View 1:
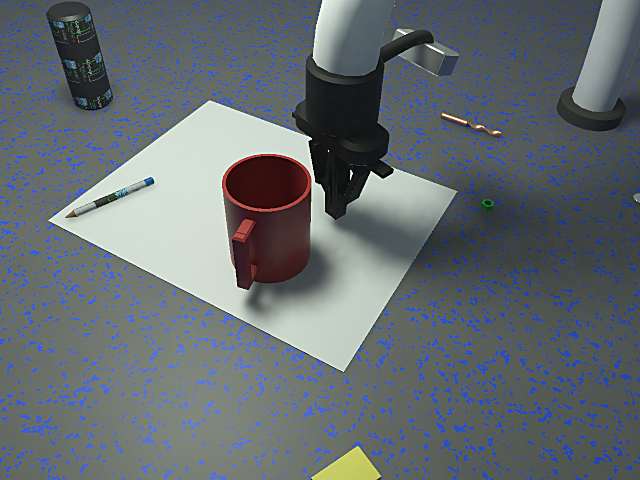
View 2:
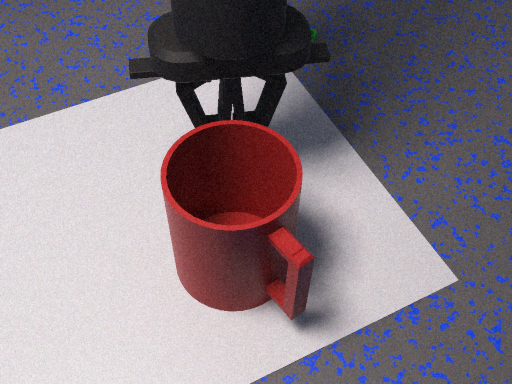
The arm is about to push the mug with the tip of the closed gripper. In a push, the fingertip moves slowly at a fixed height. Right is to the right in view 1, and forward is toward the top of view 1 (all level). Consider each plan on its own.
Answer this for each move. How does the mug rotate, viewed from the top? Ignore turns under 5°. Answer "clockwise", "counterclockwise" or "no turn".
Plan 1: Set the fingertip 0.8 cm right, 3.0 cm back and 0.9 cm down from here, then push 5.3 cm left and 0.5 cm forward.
counterclockwise
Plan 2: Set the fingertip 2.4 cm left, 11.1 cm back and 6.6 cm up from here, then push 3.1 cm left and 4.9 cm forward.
counterclockwise
